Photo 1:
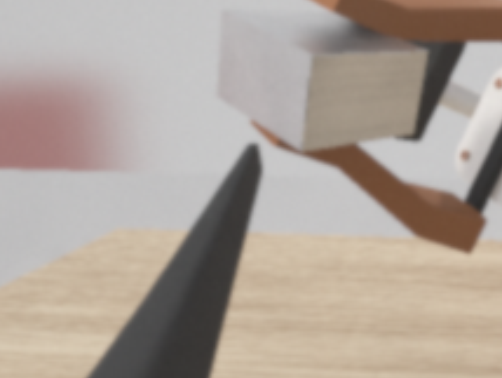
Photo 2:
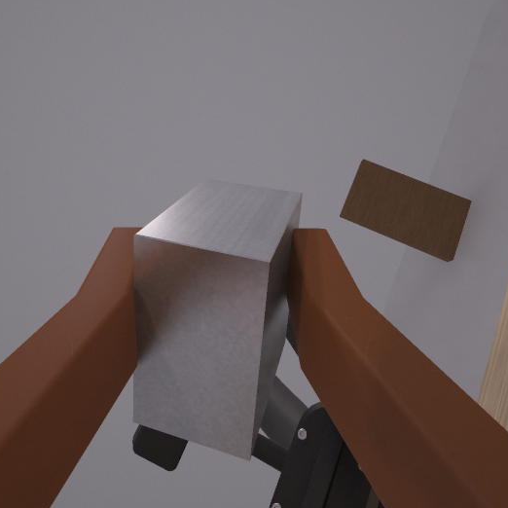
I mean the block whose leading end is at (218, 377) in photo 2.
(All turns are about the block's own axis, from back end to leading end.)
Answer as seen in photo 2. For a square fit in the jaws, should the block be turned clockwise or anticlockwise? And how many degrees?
anticlockwise, 18°
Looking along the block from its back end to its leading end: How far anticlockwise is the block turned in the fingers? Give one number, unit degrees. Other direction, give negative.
-18
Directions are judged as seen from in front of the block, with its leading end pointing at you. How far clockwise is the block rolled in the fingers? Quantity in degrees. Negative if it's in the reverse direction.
-18
